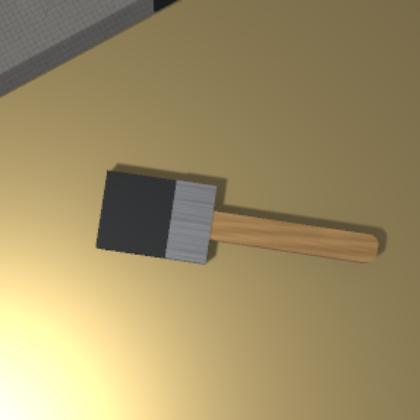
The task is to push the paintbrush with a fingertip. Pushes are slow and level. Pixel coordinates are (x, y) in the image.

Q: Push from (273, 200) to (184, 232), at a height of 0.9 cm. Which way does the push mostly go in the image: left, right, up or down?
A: left

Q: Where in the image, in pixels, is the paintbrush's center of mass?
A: (208, 225)

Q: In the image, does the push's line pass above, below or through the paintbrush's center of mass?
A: Through it

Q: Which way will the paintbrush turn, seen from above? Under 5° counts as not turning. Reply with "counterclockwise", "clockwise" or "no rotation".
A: no rotation
